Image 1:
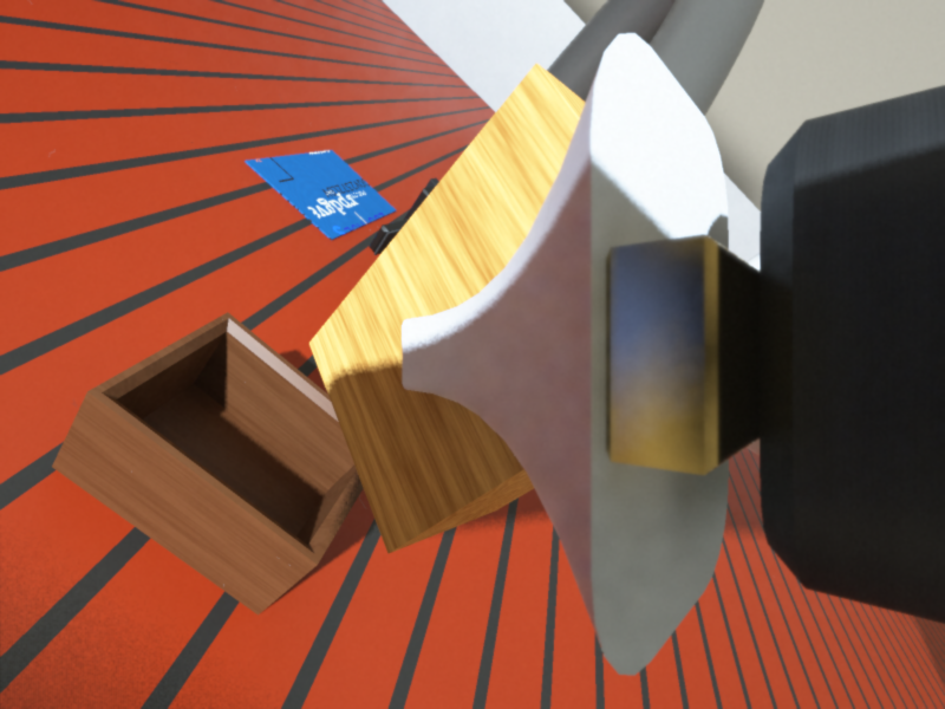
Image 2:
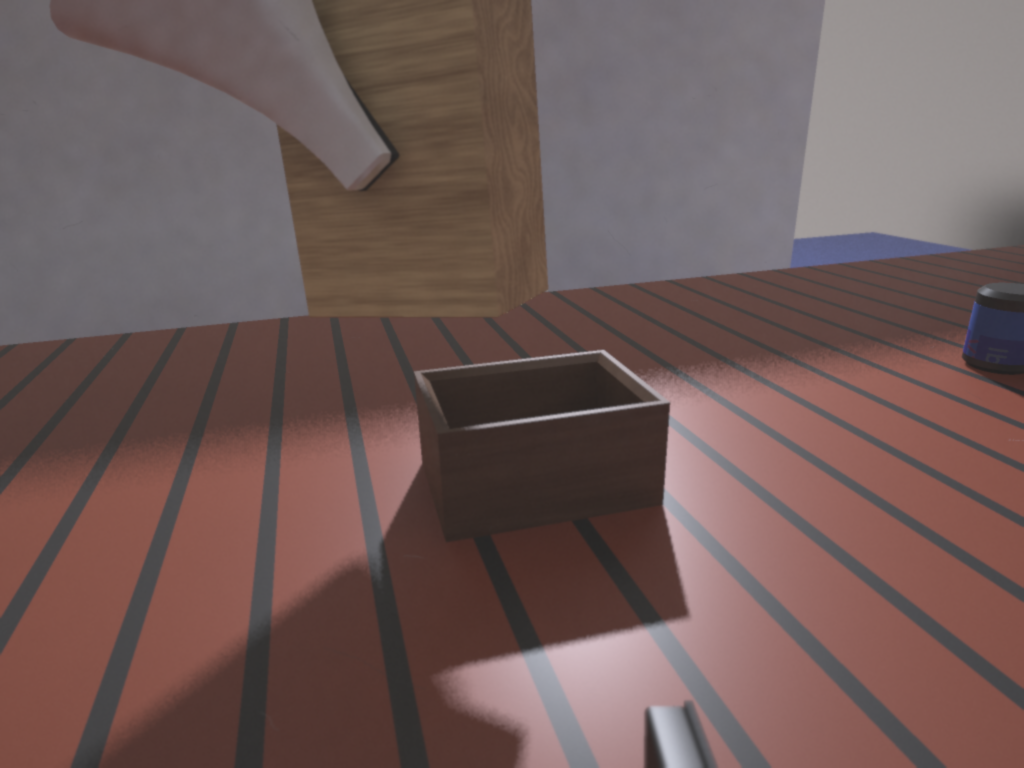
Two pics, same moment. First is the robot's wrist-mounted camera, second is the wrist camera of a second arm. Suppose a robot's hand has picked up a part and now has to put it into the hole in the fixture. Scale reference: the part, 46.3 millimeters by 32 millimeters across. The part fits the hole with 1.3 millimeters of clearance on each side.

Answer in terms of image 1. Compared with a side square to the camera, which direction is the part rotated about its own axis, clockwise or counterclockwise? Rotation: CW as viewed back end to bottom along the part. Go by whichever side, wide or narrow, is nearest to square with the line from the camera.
clockwise
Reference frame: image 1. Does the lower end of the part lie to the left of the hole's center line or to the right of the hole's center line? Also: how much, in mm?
right, 24 mm
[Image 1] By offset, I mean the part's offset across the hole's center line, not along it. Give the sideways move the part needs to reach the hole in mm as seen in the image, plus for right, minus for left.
-24 mm
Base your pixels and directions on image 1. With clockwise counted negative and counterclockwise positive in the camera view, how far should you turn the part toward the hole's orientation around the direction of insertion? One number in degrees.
+36°
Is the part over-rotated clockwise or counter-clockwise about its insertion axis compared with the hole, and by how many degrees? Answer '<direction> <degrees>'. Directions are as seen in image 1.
clockwise 36
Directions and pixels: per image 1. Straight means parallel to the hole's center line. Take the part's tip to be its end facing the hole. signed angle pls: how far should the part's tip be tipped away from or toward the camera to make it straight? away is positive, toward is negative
-5°
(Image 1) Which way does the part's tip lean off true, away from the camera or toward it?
Away
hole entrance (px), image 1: [267, 423]
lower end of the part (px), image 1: [405, 430]
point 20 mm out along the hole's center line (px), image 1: [308, 372]
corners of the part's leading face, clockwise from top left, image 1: [308, 343], [417, 345], [495, 511], [387, 554]
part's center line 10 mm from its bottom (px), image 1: [431, 408]
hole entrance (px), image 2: [532, 385]
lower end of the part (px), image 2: [433, 303]
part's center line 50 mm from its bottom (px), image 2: [406, 68]
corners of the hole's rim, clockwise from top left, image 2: [428, 374], [596, 355], [649, 398], [450, 425]
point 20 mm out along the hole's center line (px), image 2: [531, 310]
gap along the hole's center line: 24 mm
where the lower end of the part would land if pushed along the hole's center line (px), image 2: [440, 398]
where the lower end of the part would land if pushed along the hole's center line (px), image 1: [348, 483]
